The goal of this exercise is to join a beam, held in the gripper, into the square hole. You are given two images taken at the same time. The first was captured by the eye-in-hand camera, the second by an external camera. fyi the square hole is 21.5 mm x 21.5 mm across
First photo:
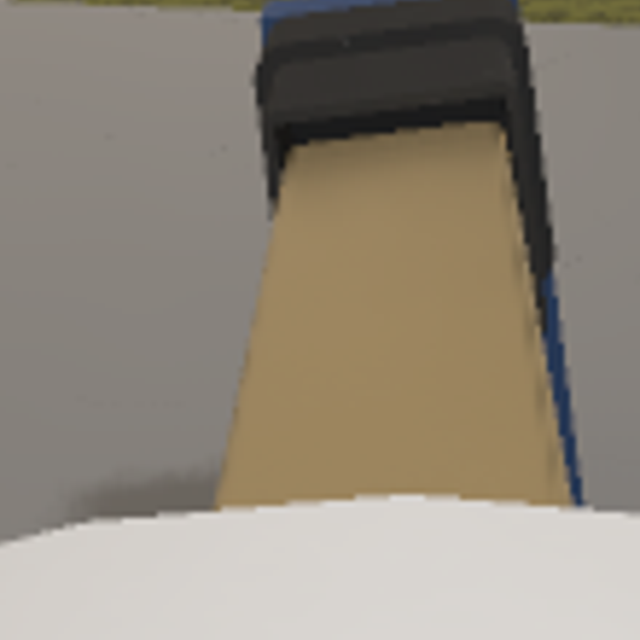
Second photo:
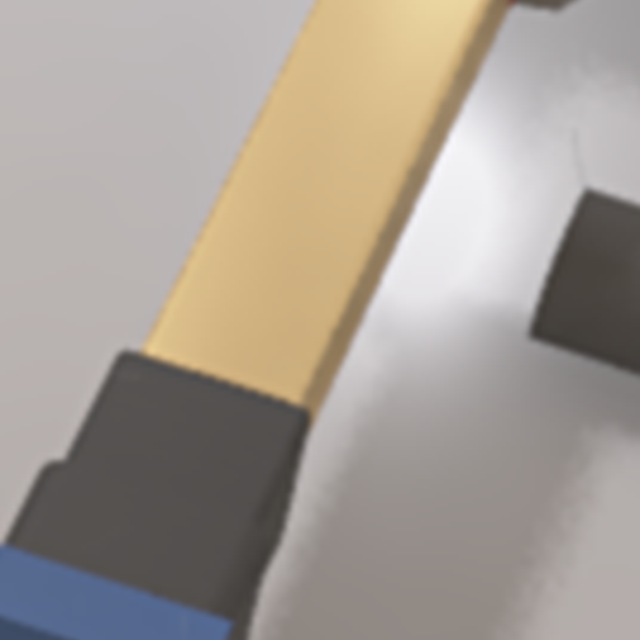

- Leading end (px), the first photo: (407, 242)
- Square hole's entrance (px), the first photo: (404, 226)
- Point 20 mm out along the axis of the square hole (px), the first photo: (404, 294)
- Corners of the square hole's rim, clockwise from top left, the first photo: (273, 125), (505, 95), (535, 327), (303, 357)
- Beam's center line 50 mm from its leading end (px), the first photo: (408, 454)
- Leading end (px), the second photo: (205, 435)
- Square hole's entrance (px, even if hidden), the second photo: (200, 447)
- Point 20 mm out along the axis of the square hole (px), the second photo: (255, 334)
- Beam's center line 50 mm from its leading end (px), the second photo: (339, 158)
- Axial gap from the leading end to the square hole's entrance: 2.7 mm
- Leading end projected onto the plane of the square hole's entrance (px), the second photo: (198, 450)
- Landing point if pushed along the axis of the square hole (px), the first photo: (407, 233)

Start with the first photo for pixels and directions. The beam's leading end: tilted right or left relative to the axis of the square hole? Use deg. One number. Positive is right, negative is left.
0
